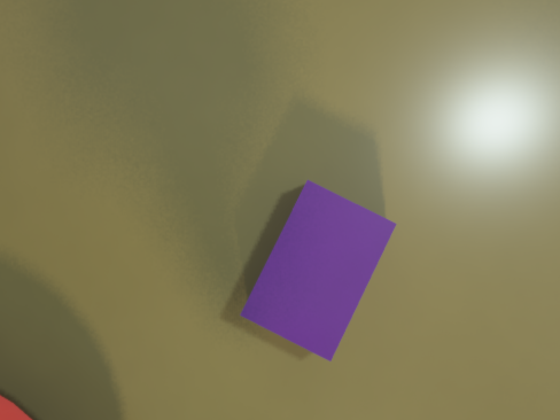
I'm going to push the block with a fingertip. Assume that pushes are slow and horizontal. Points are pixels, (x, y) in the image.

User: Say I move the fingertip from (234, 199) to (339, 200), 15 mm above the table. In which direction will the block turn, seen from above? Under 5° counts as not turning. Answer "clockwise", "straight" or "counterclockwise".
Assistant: clockwise
